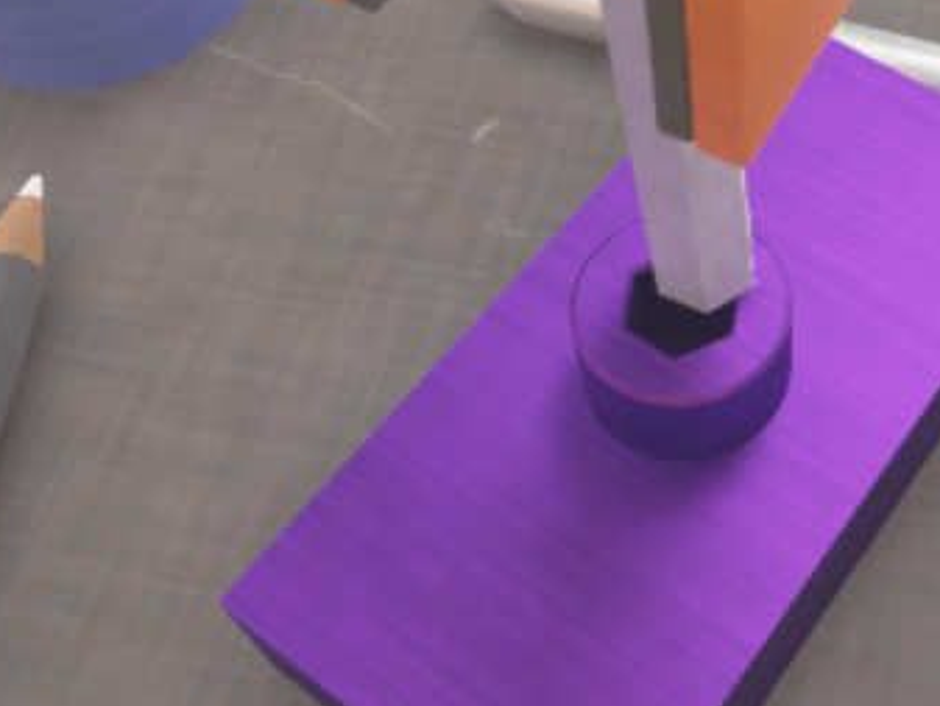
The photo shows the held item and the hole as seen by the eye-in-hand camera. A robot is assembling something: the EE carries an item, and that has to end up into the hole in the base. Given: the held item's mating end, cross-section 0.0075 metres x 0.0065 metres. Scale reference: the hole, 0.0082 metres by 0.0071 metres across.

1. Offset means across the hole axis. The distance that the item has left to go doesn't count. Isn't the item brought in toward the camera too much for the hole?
No

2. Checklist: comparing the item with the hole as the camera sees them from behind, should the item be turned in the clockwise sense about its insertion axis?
Yes

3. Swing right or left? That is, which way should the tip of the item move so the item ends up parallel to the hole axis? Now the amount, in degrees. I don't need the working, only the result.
3° left

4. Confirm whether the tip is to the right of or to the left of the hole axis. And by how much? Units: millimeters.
1.9 mm right

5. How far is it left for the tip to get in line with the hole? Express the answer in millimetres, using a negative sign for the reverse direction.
1.9

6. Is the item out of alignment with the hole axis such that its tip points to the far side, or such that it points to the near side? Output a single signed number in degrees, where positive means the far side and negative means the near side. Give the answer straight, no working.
-3

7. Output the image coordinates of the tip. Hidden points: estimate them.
(706, 270)

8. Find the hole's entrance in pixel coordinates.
(681, 301)

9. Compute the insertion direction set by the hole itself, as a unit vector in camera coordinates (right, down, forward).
[0.00, 0.59, 0.80]

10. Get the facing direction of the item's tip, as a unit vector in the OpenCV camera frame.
[0.05, 0.62, 0.78]

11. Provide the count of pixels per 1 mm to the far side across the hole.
12.7

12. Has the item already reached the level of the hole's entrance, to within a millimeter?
yes

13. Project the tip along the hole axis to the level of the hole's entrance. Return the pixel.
(706, 272)
